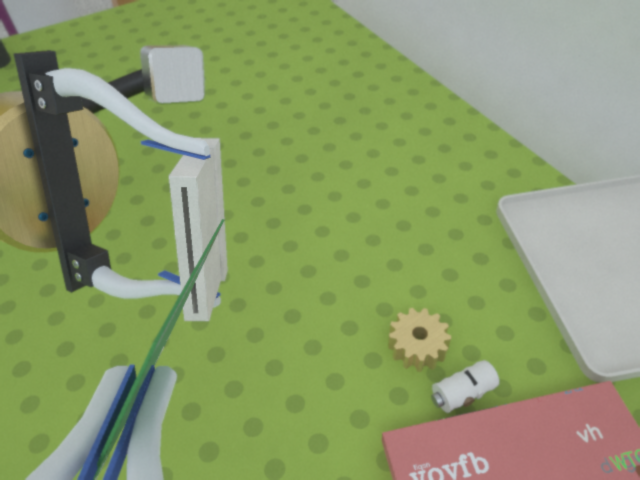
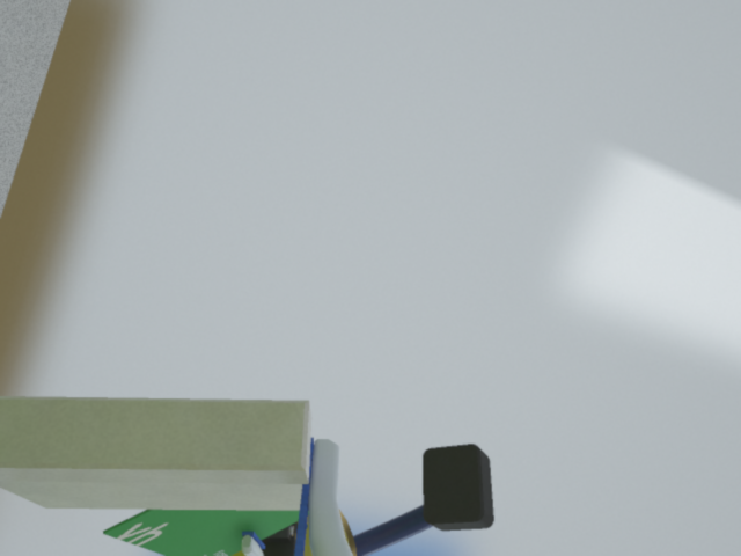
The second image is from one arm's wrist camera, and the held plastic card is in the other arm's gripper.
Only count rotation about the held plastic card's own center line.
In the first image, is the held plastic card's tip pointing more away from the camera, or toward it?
Away
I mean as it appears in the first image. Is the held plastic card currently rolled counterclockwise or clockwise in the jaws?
Clockwise
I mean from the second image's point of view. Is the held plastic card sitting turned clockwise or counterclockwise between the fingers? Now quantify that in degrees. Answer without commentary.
Counterclockwise, 26°
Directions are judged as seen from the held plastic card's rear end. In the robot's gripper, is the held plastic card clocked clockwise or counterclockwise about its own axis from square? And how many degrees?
Clockwise, 26°
